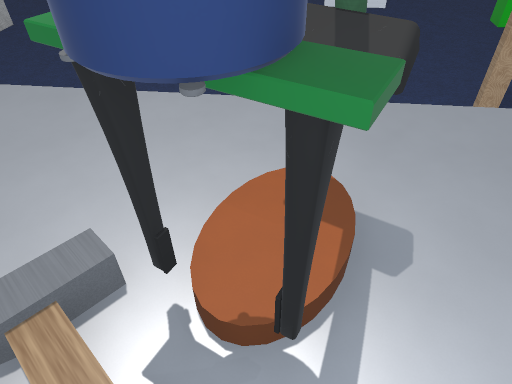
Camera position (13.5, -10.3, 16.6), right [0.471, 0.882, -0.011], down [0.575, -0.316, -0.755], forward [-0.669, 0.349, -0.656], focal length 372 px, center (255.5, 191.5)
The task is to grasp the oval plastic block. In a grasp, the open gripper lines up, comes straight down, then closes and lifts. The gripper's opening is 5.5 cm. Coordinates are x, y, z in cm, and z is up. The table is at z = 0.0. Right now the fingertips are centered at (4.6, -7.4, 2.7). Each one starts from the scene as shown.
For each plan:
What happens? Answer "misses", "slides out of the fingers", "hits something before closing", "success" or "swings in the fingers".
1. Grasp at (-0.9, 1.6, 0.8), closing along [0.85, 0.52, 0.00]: slides out of the fingers
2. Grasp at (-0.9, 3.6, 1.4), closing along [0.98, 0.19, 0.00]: misses
